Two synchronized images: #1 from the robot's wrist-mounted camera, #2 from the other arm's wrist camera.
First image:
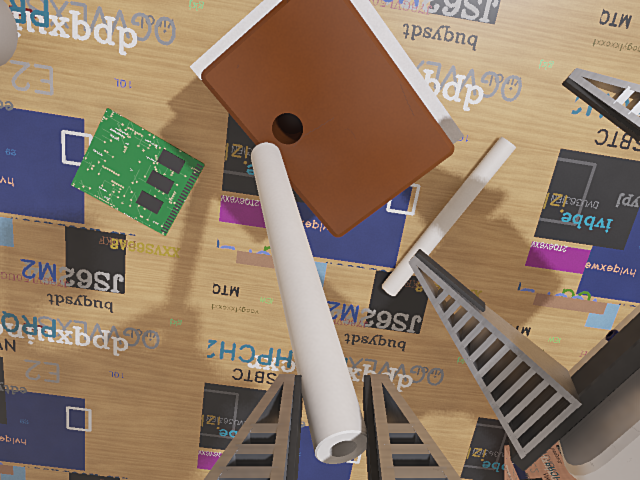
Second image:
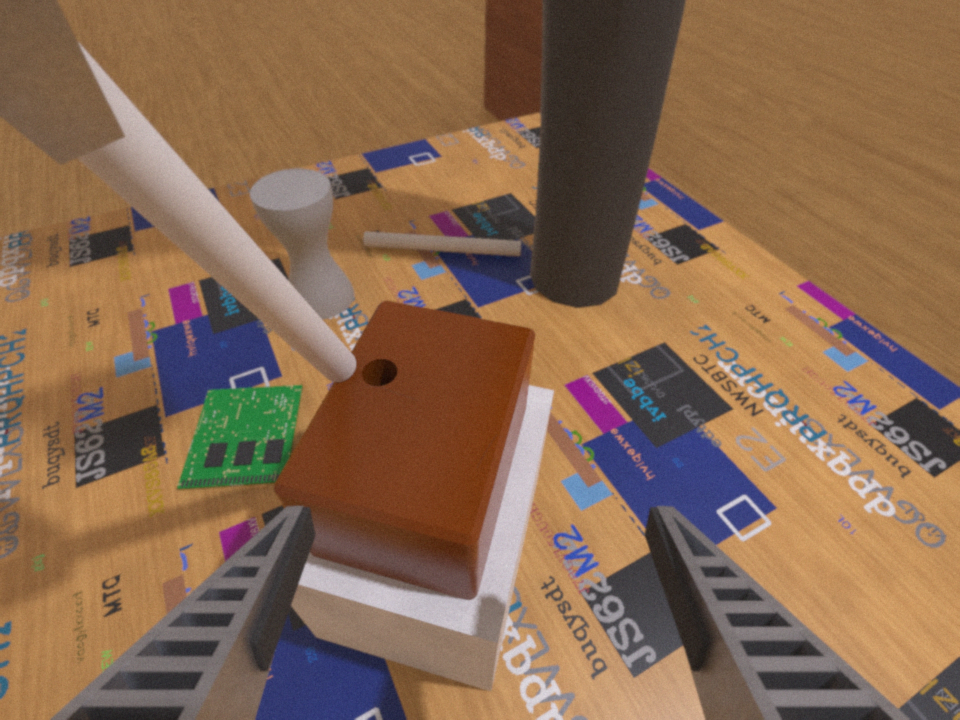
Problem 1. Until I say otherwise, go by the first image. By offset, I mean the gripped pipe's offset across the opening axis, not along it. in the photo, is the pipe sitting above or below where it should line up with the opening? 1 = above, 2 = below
2
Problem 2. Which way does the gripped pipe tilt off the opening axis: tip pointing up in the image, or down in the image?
Up
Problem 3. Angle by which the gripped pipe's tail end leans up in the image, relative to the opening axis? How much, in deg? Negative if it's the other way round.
-17
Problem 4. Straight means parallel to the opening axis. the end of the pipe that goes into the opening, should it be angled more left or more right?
right
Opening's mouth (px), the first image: [287, 128]
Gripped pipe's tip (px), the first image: [265, 156]
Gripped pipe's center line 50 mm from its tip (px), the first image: [289, 244]
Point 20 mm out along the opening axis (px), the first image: [282, 138]
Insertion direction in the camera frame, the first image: [-0.01, -0.34, 0.94]
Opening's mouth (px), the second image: [379, 372]
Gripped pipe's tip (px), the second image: [339, 365]
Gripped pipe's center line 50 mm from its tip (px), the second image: [257, 283]
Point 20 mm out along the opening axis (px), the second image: [369, 324]
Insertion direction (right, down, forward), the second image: [-0.01, 0.66, 0.75]
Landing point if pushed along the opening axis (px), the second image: [340, 370]
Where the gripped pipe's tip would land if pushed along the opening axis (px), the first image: [266, 154]
